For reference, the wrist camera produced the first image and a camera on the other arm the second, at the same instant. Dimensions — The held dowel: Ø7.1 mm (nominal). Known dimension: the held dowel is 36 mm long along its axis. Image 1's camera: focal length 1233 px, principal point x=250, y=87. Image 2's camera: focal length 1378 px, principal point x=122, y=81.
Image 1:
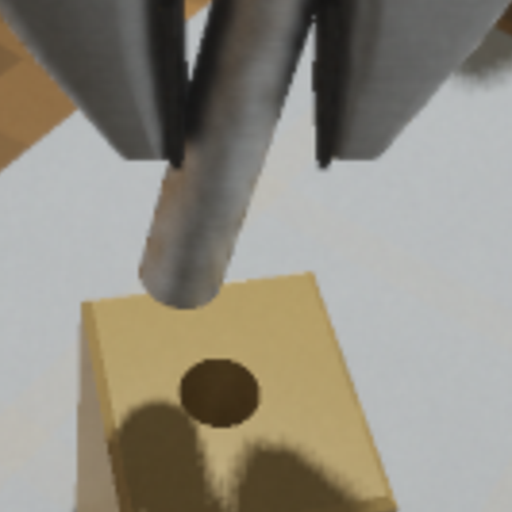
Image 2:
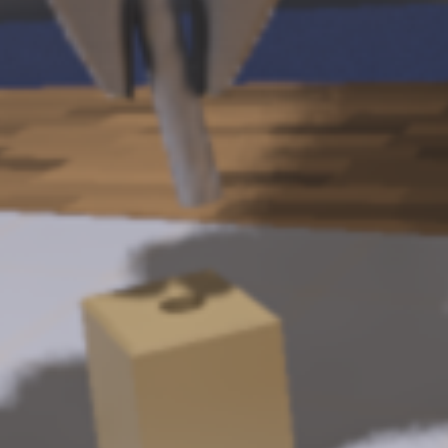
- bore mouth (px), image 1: x=219, y=392
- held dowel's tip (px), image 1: x=180, y=275
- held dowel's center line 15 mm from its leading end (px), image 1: x=218, y=153
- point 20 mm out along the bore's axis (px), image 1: x=241, y=254
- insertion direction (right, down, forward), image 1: [-0.11, 0.74, 0.67]
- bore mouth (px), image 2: x=182, y=304
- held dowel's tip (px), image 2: x=201, y=199
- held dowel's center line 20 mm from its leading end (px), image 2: x=171, y=77
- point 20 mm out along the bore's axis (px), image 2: x=168, y=183
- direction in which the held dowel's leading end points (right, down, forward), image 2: [0.24, 0.95, 0.20]
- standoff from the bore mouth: 16.7 mm
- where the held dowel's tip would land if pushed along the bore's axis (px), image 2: x=212, y=300
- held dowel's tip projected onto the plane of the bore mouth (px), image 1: x=168, y=388

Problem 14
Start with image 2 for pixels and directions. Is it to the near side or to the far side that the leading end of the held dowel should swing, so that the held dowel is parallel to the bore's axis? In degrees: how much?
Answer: 1° to the near side
